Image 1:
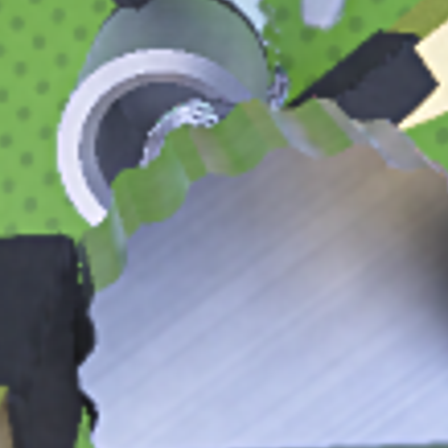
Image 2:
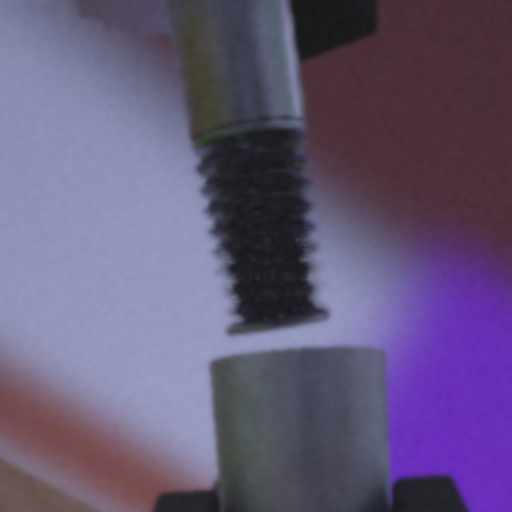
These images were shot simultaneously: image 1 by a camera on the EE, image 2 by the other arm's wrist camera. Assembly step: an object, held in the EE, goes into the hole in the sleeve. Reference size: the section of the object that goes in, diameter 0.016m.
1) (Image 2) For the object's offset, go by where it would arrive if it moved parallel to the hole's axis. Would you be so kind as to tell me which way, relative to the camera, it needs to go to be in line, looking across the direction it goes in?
Away from the camera
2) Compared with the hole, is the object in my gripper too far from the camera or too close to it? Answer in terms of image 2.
It's too close to the camera.
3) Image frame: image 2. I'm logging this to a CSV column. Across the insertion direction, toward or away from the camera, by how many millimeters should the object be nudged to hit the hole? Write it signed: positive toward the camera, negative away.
-5
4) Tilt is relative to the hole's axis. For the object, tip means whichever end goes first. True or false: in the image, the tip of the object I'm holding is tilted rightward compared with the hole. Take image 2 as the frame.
True
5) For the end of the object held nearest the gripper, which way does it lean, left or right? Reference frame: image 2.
left
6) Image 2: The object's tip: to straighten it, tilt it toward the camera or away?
Toward, by 10°.
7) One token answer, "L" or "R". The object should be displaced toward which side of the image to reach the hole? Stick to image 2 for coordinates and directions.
R
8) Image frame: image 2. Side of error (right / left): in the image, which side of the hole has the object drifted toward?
Left
